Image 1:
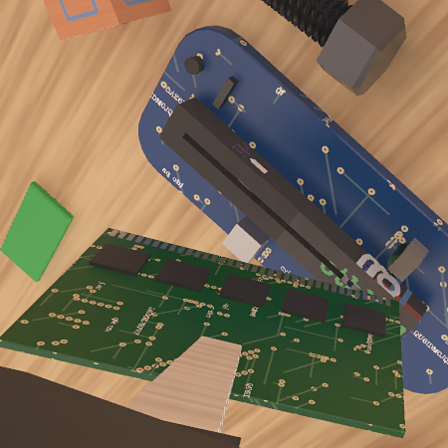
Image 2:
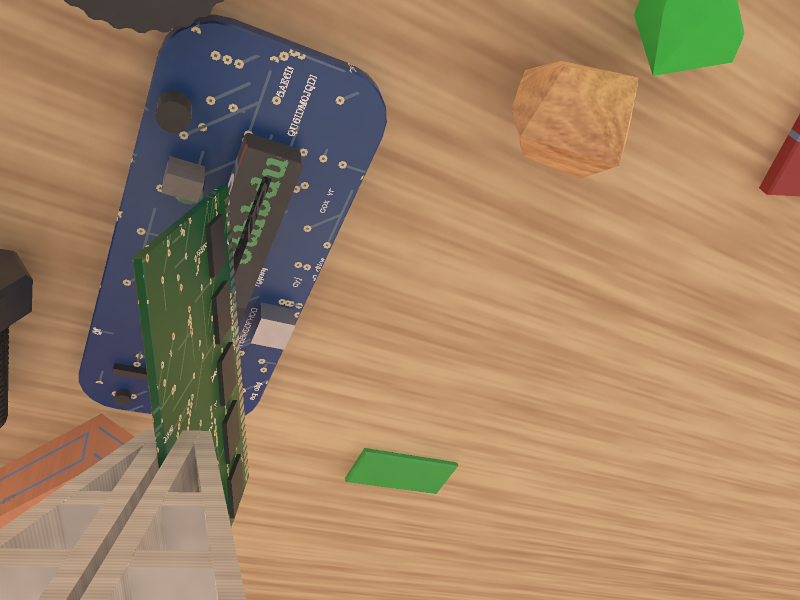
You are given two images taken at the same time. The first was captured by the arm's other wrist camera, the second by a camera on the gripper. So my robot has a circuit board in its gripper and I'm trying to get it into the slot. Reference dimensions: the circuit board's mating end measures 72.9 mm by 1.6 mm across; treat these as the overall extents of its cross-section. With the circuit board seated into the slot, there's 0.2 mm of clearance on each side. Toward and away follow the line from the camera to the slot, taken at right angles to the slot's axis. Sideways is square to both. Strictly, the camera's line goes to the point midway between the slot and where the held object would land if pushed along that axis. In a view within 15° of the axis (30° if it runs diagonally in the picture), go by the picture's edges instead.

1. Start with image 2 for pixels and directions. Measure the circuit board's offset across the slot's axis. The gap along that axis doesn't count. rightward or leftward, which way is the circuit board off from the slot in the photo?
rightward
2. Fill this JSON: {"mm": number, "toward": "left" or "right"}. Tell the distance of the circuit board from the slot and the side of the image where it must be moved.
{"mm": 4, "toward": "left"}
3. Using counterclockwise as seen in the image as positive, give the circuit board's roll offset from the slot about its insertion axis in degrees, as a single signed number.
22
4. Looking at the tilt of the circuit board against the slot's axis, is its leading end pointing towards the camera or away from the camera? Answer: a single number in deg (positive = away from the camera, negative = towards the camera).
+18
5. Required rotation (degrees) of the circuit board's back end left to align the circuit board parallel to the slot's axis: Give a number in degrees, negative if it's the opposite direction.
-13
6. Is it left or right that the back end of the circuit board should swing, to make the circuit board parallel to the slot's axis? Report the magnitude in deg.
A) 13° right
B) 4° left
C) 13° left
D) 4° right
A
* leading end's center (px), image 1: [257, 267]
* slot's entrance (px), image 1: [288, 228]
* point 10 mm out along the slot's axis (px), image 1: [269, 245]
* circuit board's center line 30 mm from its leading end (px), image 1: [233, 329]
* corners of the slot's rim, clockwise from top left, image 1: [188, 135], [390, 315], [385, 319], [185, 140]
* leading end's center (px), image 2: [236, 342]
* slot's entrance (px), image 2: [220, 301]
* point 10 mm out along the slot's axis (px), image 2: [220, 328]
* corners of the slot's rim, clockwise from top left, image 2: [261, 180], [270, 183], [188, 397], [180, 396]
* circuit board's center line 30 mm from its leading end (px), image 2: [201, 407]
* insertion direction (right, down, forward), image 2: [-0.18, -0.64, 0.75]
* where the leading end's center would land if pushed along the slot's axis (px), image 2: [236, 299]
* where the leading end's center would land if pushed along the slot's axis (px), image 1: [287, 240]
